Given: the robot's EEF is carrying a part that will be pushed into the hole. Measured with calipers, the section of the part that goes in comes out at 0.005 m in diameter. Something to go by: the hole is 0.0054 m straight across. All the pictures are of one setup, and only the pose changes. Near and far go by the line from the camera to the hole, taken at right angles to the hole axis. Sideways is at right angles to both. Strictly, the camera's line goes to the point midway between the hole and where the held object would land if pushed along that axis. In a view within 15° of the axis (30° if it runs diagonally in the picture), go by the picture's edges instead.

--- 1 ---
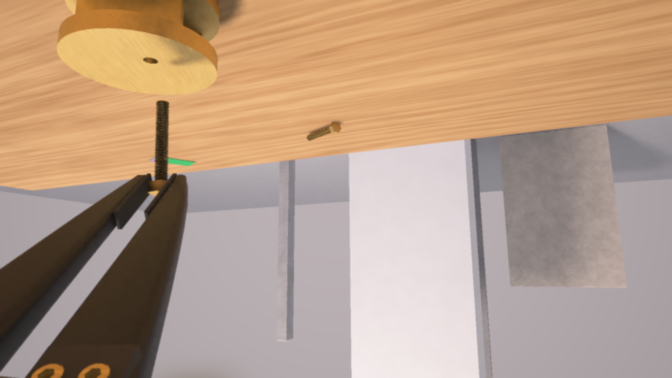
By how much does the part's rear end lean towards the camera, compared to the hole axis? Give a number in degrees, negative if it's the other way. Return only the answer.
1
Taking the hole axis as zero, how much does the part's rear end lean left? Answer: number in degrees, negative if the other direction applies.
-3
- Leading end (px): (162, 102)
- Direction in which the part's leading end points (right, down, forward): [-0.06, -0.98, 0.19]

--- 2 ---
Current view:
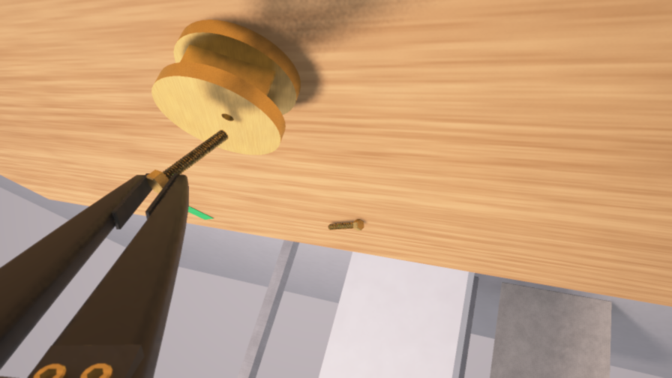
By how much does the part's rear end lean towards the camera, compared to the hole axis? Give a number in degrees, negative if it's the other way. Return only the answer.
8
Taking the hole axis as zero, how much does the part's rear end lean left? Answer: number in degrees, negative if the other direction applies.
25
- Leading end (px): (224, 134)
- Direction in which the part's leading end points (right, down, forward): [0.57, -0.59, 0.58]

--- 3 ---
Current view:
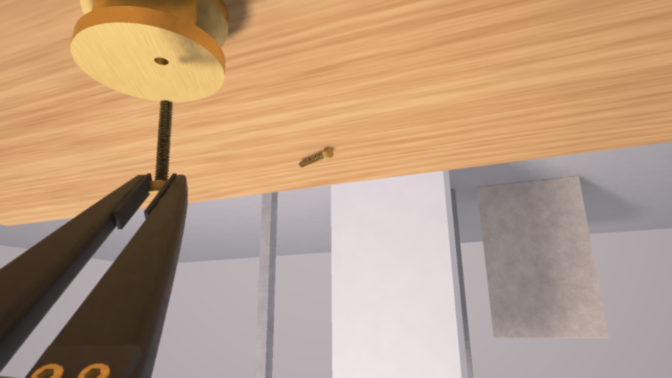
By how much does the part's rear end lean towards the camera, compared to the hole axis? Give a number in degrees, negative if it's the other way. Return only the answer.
-6
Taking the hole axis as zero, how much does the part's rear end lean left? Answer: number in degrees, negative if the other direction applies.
-3
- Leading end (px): (166, 102)
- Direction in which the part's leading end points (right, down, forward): [-0.01, -0.98, 0.19]

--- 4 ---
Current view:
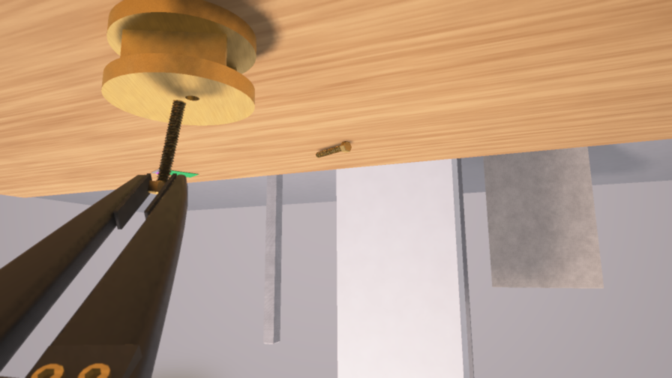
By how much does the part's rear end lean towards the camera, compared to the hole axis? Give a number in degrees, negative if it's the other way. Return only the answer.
-6
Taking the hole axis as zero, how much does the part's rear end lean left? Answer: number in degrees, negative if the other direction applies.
8
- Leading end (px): (179, 101)
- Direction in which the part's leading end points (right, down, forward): [0.16, -0.98, 0.13]

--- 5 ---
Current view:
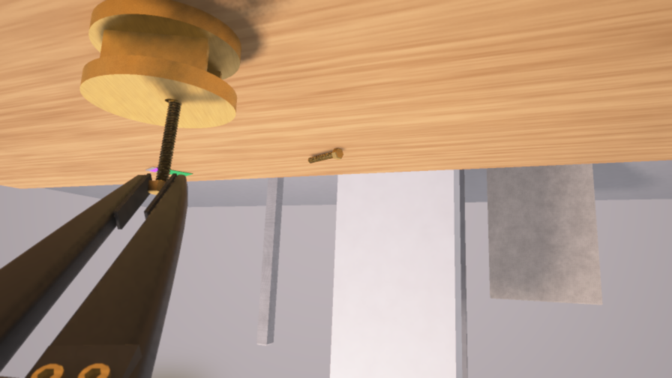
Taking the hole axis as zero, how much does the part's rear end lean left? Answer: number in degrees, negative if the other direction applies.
3
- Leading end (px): (175, 102)
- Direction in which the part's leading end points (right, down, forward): [0.09, -0.98, 0.19]

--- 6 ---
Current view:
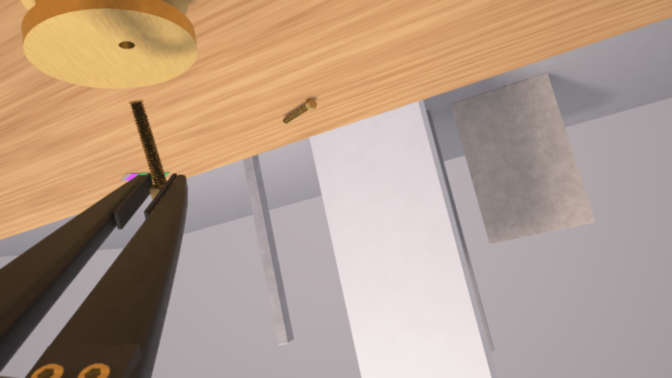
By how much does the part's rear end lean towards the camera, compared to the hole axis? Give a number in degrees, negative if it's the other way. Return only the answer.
-28
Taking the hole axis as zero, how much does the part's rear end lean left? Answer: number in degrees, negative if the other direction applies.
-8
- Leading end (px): (135, 100)
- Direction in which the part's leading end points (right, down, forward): [-0.15, -0.93, -0.32]

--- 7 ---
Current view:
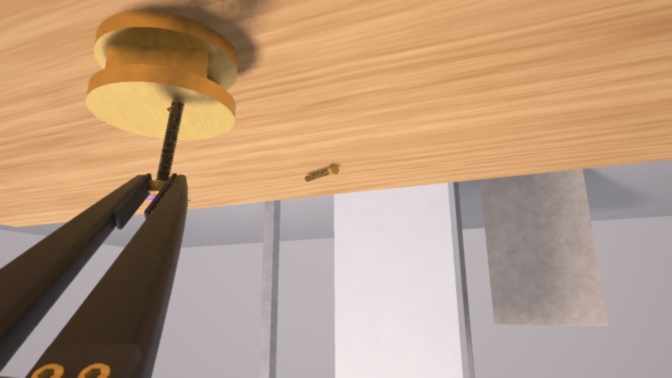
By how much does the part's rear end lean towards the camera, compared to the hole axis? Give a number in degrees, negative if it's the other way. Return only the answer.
-7
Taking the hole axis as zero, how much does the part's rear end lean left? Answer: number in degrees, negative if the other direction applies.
5
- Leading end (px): (178, 102)
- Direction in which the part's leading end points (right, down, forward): [0.13, -0.98, 0.18]

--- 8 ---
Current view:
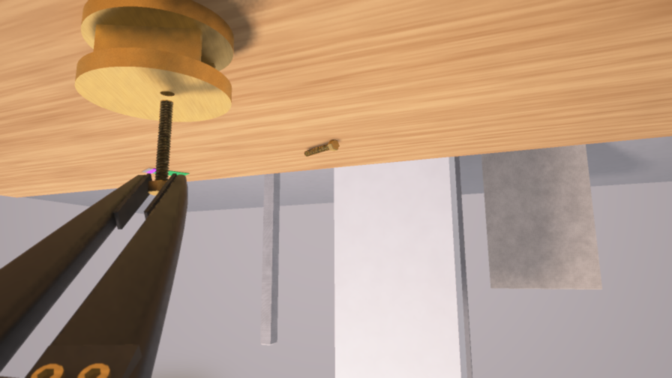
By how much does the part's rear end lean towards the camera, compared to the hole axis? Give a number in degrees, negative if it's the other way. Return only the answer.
0
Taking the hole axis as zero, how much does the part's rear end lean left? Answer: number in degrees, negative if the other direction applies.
0
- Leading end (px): (166, 101)
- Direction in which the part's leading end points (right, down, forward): [-0.01, -0.98, 0.19]
